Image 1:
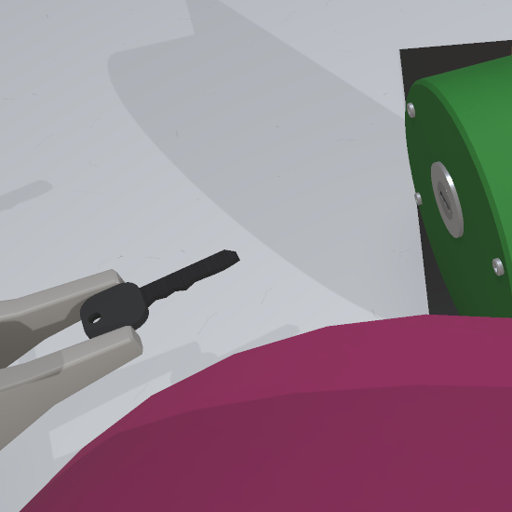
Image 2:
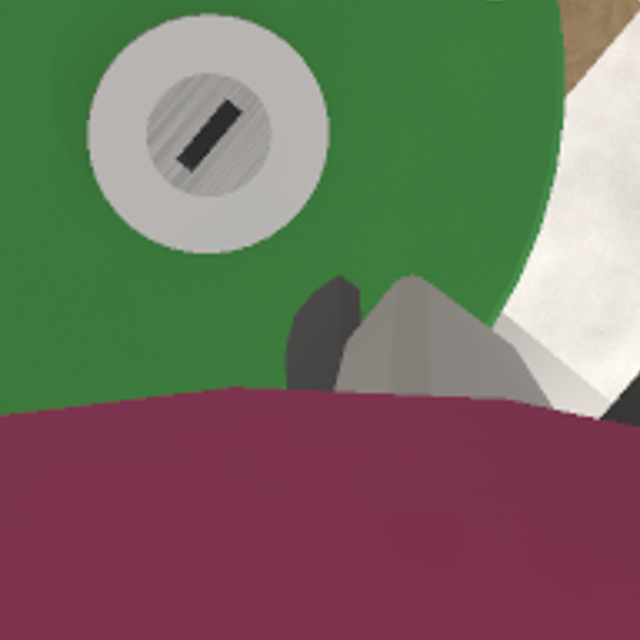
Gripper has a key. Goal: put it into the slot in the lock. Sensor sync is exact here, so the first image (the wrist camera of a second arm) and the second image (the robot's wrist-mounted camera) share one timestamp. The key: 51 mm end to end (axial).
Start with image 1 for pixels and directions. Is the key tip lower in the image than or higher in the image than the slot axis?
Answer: Higher
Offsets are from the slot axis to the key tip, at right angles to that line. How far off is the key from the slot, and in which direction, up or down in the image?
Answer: 2.6 mm up
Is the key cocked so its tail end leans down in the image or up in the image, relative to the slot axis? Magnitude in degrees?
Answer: Down, 7.9°
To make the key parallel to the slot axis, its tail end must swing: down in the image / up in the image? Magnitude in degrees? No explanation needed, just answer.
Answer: Up, 7.9°
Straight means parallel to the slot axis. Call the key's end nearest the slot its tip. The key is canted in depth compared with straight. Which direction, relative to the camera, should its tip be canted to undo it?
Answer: Toward the camera
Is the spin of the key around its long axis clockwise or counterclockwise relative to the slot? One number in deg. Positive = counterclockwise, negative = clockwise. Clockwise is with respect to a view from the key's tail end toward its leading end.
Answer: 2.8
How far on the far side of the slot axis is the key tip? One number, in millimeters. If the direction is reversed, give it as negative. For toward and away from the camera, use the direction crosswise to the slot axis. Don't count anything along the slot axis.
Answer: -2.9
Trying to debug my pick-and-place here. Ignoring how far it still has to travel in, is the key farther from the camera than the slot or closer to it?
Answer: Closer
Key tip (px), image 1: (237, 255)
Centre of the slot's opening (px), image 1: (444, 200)
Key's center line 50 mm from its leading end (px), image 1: (87, 324)
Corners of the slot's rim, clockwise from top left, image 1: (440, 189), (449, 207), (449, 211), (440, 194)
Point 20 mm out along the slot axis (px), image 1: (392, 216)
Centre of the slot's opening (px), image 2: (209, 135)
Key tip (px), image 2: (314, 310)
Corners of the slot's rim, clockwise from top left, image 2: (226, 98), (243, 112), (192, 172), (175, 159)
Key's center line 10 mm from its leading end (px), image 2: (314, 356)
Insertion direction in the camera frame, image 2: [-0.12, -0.18, 0.98]
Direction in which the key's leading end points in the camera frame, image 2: [0.01, -0.29, 0.96]
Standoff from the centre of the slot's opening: 74.3 mm
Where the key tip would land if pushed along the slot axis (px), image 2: (235, 155)
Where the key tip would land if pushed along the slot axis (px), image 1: (444, 193)
